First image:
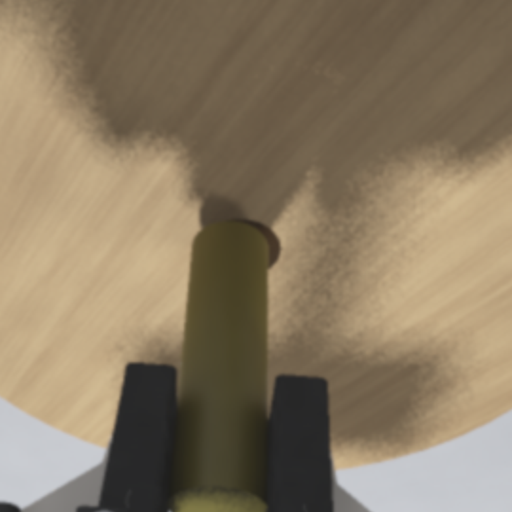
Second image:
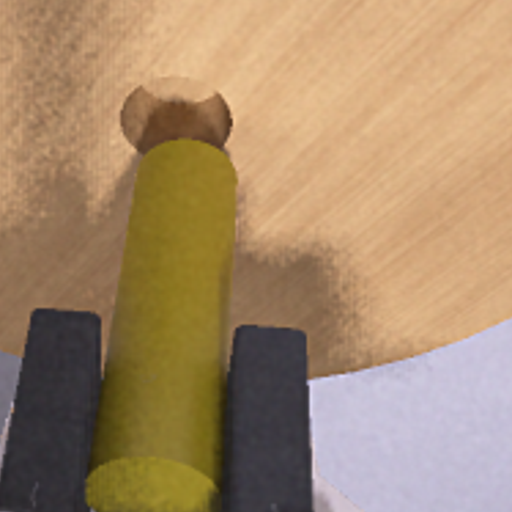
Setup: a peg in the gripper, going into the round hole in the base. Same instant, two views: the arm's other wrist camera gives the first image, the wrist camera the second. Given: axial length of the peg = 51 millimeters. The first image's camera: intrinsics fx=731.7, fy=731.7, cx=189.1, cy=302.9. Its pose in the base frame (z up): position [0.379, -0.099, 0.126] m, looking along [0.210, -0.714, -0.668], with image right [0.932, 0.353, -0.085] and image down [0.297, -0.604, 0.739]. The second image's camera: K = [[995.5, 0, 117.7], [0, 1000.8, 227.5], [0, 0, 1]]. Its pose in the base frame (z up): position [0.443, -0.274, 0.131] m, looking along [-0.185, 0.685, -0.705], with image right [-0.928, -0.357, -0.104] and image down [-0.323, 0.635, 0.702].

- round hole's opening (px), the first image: [240, 249]
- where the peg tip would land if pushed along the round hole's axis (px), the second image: [188, 153]
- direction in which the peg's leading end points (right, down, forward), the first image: [0.07, -0.77, 0.64]
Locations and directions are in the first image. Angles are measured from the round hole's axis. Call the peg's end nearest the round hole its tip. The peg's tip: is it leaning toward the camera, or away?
toward
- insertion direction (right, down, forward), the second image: [0.10, -0.70, 0.70]
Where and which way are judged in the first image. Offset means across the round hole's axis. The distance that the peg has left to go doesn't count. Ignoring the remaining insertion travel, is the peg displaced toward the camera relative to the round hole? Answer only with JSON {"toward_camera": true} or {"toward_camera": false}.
{"toward_camera": true}
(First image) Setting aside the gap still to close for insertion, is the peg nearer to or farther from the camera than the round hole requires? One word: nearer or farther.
nearer
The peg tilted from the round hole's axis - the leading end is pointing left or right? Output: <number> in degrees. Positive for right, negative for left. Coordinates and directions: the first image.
-0.9
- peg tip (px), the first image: [229, 248]
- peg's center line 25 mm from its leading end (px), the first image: [224, 359]
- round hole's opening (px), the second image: [175, 122]
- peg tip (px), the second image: [186, 180]
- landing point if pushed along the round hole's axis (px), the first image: [231, 227]
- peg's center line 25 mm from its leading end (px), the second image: [172, 312]
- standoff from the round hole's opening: 5.8 mm
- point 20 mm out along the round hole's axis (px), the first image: [236, 327]
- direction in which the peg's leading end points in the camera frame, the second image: [0.12, -0.67, 0.73]
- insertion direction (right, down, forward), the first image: [0.09, -0.74, 0.67]
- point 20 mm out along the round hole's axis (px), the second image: [165, 222]
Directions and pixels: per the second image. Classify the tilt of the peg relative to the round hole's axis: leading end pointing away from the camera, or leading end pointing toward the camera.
away
